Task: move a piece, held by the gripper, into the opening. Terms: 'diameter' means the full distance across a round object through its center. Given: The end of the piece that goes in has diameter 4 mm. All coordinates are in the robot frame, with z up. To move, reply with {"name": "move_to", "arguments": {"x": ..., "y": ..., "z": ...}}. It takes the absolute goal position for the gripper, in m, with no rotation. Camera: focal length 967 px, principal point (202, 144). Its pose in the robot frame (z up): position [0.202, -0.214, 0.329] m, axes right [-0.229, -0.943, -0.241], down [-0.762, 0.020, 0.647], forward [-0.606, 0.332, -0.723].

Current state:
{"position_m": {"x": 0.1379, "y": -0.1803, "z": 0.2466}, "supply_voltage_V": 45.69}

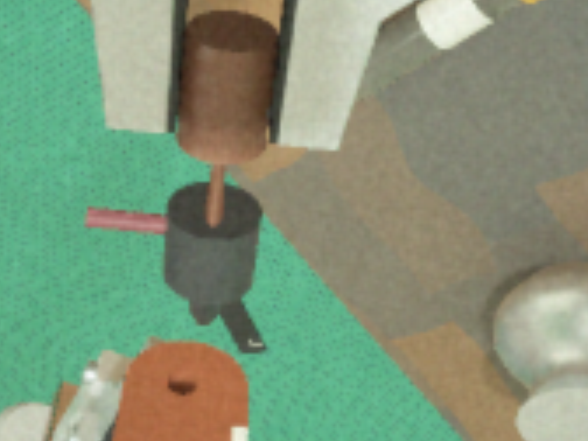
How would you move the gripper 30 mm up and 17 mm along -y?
{"name": "move_to", "arguments": {"x": 0.1379, "y": -0.1973, "z": 0.2766}}
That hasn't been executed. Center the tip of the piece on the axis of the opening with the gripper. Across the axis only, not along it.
{"name": "move_to", "arguments": {"x": 0.1385, "y": -0.1784, "z": 0.2472}}
